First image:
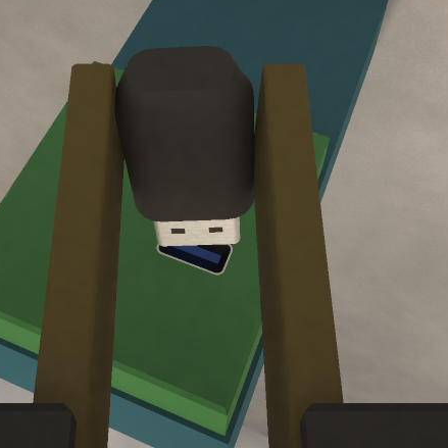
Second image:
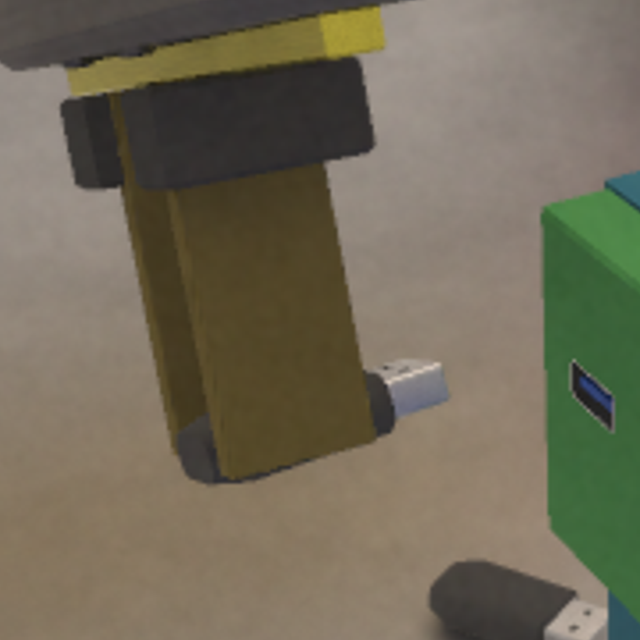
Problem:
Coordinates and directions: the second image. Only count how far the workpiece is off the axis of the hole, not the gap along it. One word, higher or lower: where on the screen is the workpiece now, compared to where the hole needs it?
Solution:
higher
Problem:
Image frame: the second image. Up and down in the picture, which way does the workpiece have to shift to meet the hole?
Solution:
Down
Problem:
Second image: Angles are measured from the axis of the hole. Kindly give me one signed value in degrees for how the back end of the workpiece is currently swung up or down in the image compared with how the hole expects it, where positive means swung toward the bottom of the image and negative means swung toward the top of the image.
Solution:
+2.0°
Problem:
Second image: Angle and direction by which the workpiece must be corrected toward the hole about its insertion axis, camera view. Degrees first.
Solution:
22.6° clockwise
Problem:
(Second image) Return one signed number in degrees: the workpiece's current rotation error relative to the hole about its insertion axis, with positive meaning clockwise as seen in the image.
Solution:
-22.6
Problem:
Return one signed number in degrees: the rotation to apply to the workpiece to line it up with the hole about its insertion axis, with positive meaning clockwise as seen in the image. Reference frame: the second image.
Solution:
22.6
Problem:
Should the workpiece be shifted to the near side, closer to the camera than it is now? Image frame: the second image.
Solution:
No
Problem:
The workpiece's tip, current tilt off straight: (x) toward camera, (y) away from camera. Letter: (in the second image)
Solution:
y
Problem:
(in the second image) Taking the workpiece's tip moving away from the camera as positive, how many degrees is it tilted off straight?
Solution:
3.7°
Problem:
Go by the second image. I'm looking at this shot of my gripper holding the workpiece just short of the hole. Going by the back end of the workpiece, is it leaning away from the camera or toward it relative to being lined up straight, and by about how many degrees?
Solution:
Toward the camera, 3.7°
